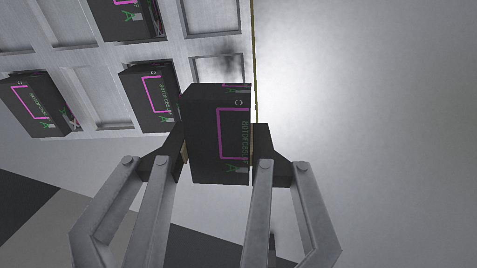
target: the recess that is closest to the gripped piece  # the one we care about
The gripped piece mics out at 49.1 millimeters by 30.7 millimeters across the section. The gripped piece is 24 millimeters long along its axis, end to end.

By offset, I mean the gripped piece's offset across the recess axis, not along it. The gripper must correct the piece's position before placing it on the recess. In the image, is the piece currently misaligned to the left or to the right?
To the right
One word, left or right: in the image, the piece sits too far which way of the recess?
right
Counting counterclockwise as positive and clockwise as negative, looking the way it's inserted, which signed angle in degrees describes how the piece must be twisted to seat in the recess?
4°
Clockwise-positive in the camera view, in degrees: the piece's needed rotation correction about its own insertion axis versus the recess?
-4°
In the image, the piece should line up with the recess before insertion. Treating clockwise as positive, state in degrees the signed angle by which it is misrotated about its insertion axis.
+4°
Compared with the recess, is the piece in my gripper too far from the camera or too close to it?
It's too close to the camera.
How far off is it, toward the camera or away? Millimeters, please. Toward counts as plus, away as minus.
+2.5 mm
